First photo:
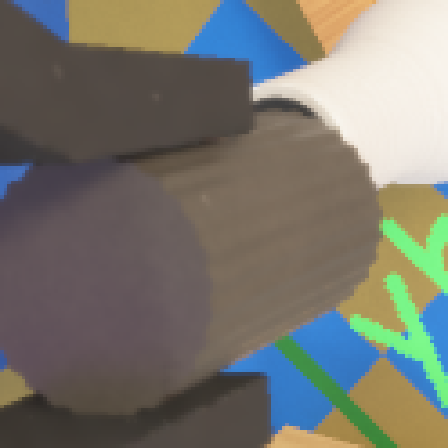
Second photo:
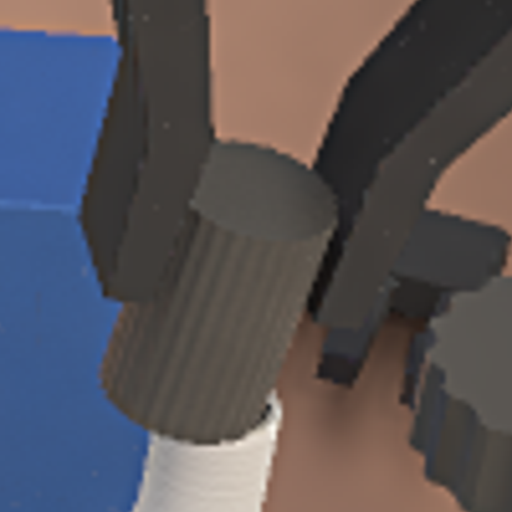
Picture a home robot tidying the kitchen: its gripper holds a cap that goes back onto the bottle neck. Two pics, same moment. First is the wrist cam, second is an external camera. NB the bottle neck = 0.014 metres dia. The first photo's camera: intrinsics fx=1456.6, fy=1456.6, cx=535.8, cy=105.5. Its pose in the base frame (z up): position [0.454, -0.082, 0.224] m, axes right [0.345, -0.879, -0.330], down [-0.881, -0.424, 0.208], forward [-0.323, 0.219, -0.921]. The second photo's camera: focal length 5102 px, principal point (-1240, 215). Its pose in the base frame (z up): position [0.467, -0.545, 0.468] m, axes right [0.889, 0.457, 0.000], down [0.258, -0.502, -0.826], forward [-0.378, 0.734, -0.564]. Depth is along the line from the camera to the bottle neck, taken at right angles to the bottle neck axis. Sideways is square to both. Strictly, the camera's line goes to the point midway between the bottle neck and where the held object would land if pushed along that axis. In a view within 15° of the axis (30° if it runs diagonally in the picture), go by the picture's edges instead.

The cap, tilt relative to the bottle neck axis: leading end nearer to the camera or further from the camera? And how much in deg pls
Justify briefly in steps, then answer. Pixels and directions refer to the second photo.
If it were straight, the cap would be seen about 55° from end-on
It's seen about 55° from end-on
Its back end leans 55 - 55 = 0°
Answer: 0°

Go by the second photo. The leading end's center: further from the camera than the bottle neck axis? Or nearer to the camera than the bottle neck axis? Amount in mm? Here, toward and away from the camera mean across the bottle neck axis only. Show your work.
The second photo: leading end at (180, 393), bottle neck at (220, 401)
The first photo: leading end at (284, 215), bottle neck at (282, 157)
Let g be the gap along the axis, d the offset away from the second photo's camera, and s the offset to the right in the second photo
s ≈ -4.7 mm
In the second photo it looks 0.0 mm out along the axis: 0.82 g + 0.57 d = 0.0
In the first photo it looks 4.8 mm across the axis (down is positive): -0.66 d - 0.75 s = 4.8
Solving: g = 1.3 mm, d = -1.9 mm
Answer: 1.9 mm nearer

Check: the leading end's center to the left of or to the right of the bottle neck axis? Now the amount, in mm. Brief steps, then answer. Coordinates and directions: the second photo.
Leading end at (180, 393), bottle neck at (220, 401)
Gap along the axis ≈ 1.3 mm
Pushed straight on, it lands at (178, 402)
Its miss has a component of 41.2 px to the left
Scale that way ≈ 8.82 px/mm
Offset = 41.2 / 8.82 = 4.7 mm
Answer: 4.7 mm left

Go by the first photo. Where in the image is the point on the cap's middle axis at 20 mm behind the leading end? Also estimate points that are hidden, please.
(167, 258)

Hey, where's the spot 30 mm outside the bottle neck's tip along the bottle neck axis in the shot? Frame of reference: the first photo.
(77, 258)

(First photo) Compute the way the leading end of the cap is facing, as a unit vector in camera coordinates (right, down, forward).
[0.29, -0.10, 0.95]

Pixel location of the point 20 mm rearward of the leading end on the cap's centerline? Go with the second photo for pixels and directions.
(228, 260)

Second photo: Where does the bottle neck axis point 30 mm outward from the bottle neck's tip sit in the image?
(262, 190)

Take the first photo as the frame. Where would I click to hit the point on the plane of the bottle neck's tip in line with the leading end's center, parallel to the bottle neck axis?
(291, 211)
